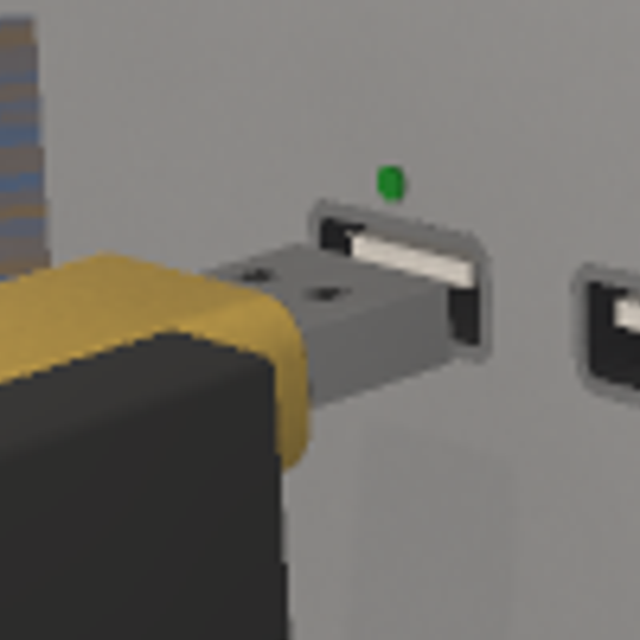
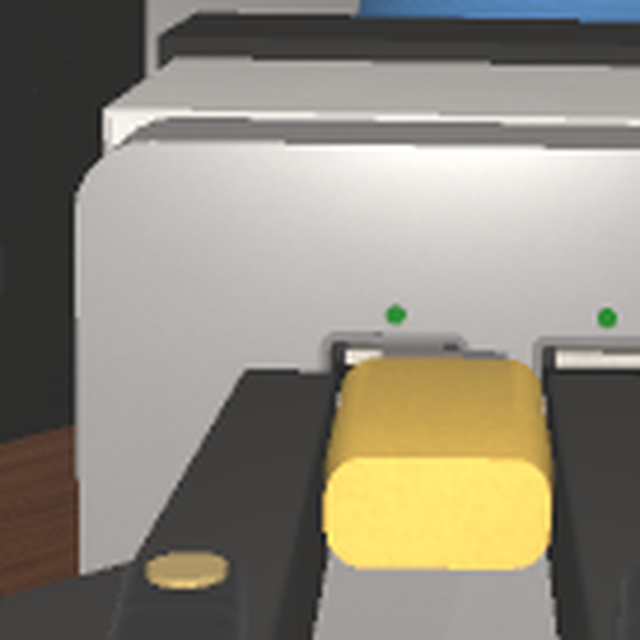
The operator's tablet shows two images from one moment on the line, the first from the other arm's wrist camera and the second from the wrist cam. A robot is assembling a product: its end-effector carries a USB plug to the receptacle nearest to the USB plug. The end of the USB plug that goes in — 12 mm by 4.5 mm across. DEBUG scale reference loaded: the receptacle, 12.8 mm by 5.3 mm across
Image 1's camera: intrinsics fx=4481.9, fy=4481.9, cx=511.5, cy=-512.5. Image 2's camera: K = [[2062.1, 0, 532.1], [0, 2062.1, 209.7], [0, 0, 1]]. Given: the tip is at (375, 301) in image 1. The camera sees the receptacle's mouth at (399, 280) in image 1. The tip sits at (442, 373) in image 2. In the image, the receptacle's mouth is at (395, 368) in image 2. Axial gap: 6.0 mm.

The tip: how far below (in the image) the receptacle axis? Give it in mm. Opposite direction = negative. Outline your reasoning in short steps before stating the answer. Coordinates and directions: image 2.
Tip at (442, 373), receptacle at (395, 368)
Gap along the axis ≈ 6.0 mm
Pushed straight in, it lands at (443, 357)
Its miss has a component of 10.0 px toward the top of the picture
Scale that way ≈ 9.87 px/mm
Offset = 10.0 / 9.87 = 1.0 mm
Answer: -1.0
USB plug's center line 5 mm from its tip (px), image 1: (304, 324)
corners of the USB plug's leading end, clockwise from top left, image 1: (297, 241), (450, 279), (455, 363), (302, 322)
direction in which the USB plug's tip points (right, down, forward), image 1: [0.72, -0.11, 0.69]
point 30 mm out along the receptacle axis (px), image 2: (383, 455)
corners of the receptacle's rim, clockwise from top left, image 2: (330, 341), (460, 343), (459, 395), (330, 393)
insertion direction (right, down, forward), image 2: [-0.03, -0.17, 0.98]
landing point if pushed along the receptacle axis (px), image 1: (458, 275)
